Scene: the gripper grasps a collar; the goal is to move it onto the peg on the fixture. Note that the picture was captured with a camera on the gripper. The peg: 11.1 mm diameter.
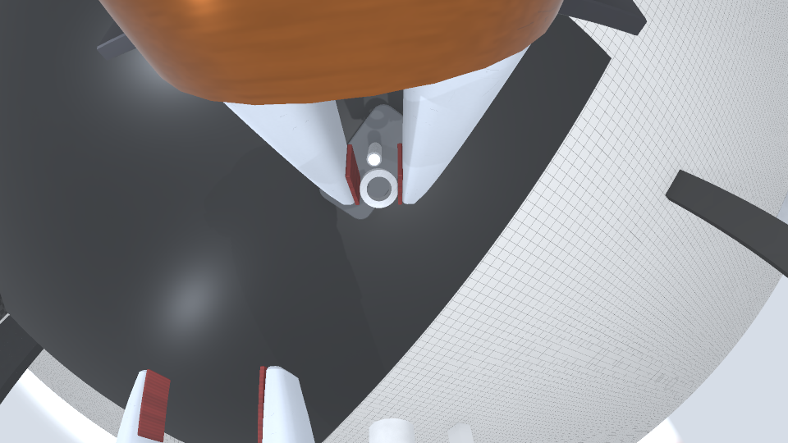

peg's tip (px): [374, 159]
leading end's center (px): [377, 186]
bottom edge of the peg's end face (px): [374, 165]
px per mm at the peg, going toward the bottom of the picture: 1.3
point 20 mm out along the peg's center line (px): [373, 166]
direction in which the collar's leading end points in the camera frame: [-0.10, -0.25, 0.96]
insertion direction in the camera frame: [-0.04, -0.41, 0.91]

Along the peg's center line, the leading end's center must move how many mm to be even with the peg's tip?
Hard to tell from nearly end-on: probably 57 to 81 mm. A side view would settle it.
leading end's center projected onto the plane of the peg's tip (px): [378, 160]
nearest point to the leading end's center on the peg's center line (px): [371, 185]

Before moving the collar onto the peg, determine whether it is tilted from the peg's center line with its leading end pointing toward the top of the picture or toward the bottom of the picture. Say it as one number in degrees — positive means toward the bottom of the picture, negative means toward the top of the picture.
+9.8

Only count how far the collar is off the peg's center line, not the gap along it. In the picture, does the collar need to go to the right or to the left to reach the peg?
It needs to go to the left.

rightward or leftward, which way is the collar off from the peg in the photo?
rightward

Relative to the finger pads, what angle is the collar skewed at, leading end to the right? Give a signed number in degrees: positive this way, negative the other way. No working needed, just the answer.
-6.5
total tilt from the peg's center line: 10.6°
